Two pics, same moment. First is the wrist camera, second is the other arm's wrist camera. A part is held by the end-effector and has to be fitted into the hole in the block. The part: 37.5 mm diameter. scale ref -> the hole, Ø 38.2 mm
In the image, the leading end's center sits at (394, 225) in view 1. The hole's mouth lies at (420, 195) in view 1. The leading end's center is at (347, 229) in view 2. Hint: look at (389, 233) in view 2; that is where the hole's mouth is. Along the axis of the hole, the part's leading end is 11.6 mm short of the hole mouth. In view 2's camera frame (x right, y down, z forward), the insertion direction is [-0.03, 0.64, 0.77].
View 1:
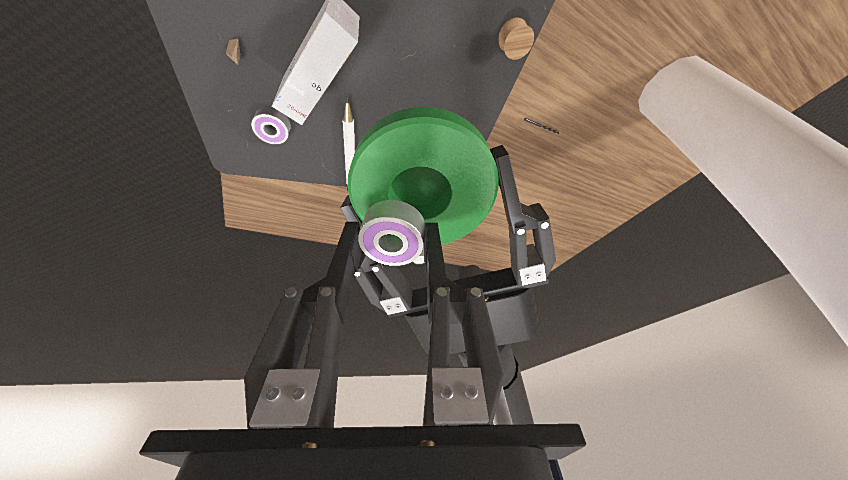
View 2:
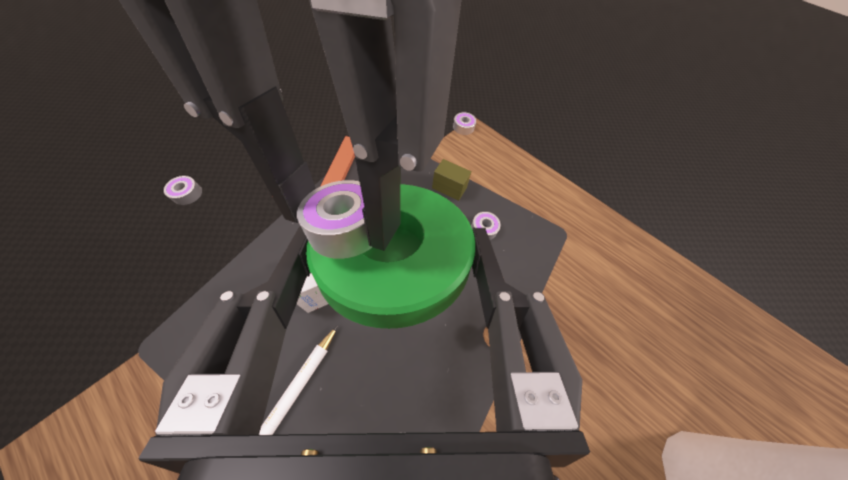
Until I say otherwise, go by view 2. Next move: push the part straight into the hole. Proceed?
Not yet. Tilt the part's rear end 3° right and 3° towards the camera, pivoting on its leading end. Move the part 20.9 mm right and 2.8 mm away from the camera. Then guide it straight in.
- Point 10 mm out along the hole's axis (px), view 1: (420, 205)
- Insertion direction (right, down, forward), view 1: [-0.02, -0.68, 0.73]
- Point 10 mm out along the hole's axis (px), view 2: (388, 220)
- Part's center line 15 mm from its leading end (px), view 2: (339, 206)
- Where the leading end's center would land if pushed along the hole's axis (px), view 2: (351, 243)
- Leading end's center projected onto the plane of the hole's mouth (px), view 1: (395, 213)
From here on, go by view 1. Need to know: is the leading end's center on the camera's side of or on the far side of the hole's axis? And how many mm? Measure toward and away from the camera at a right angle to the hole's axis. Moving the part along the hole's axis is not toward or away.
Far side, 14.8 mm
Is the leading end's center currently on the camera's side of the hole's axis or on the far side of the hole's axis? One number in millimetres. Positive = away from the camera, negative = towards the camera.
14.8
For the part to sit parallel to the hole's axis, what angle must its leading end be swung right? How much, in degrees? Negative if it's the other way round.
-5
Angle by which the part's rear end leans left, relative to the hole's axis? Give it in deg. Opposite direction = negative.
5
